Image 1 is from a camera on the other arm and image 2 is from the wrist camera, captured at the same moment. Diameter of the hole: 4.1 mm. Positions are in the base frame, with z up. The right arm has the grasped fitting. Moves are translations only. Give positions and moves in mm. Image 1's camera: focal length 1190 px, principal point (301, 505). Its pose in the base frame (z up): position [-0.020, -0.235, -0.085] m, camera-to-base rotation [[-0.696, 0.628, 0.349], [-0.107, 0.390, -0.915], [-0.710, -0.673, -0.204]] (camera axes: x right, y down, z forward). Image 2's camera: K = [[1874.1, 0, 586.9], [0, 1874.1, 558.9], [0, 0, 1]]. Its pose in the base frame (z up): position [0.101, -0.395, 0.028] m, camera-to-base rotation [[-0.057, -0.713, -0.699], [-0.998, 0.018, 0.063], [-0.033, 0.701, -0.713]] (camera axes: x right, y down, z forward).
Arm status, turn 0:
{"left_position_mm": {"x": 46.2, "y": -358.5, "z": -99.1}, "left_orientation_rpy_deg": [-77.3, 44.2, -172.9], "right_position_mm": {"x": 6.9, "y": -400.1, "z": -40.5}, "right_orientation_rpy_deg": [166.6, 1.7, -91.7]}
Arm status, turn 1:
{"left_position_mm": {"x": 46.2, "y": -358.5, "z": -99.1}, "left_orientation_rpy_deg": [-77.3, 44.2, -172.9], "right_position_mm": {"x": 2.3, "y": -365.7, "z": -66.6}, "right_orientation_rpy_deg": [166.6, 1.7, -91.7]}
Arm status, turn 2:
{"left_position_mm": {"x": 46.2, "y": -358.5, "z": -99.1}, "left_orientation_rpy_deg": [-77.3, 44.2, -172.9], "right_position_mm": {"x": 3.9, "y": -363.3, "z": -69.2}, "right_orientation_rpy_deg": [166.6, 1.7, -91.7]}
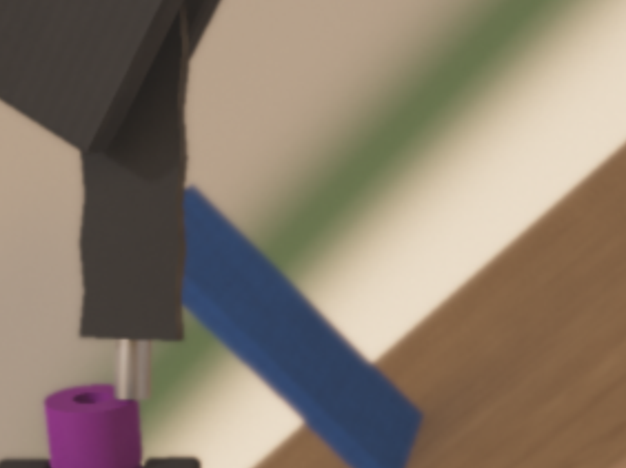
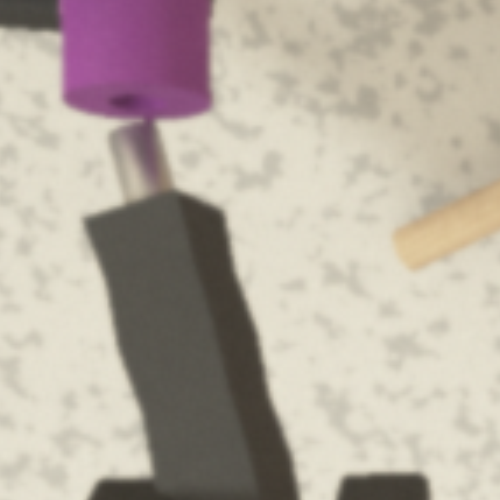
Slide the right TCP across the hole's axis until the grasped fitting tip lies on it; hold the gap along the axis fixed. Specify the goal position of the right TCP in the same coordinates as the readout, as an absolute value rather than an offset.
{"x": 7.6, "y": -365.3, "z": -65.6}

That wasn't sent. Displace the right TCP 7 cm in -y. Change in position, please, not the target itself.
{"x": 0.0, "y": -70.0, "z": 0.0}

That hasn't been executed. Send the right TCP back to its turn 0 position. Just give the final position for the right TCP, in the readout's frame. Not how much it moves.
{"x": 6.9, "y": -400.1, "z": -40.5}
